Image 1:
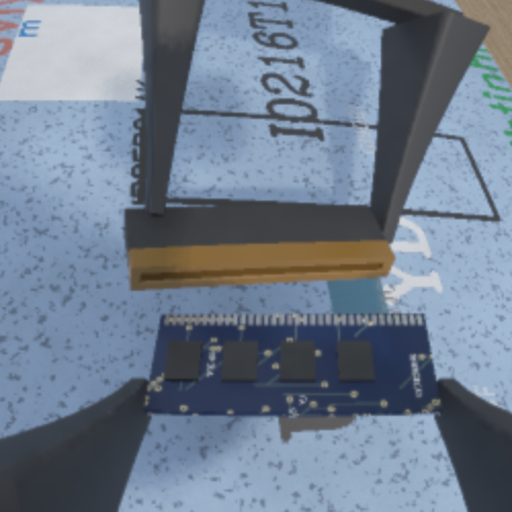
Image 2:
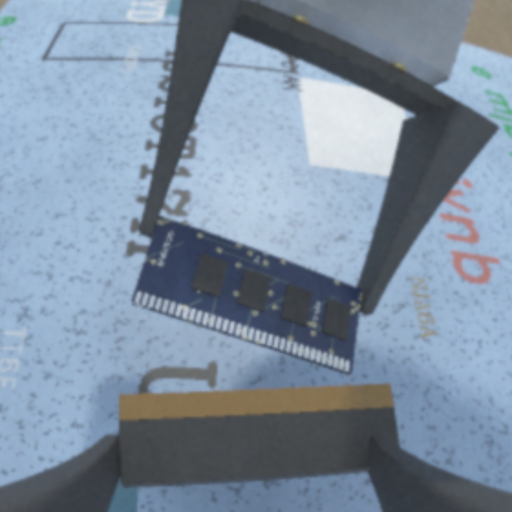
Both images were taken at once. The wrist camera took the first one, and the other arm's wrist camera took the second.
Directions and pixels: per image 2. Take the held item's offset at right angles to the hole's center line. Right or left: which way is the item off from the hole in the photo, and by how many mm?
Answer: Left, 2.1 mm
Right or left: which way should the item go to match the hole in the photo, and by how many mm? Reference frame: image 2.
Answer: Right, 2.1 mm
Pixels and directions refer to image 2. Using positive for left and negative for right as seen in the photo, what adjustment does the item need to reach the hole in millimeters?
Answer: -2.1 mm
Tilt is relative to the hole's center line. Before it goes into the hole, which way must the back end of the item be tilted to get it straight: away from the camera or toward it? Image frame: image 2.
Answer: The back end must be tilted 3° toward the camera.
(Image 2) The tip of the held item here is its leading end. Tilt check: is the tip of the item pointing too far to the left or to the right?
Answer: left
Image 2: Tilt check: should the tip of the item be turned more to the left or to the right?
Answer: right
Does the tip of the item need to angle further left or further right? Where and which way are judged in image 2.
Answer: Further right
